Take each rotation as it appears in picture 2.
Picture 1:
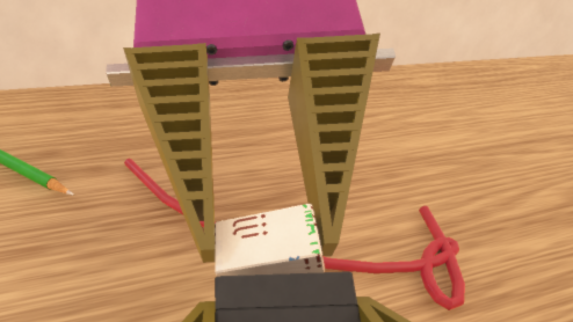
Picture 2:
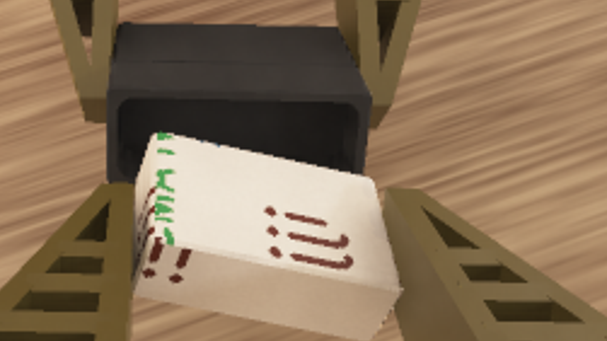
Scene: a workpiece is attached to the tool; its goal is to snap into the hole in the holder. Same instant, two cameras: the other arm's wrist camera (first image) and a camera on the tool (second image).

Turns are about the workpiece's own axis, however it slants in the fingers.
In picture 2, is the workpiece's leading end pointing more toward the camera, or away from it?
Away

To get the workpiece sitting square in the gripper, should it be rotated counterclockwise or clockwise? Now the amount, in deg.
14° counterclockwise
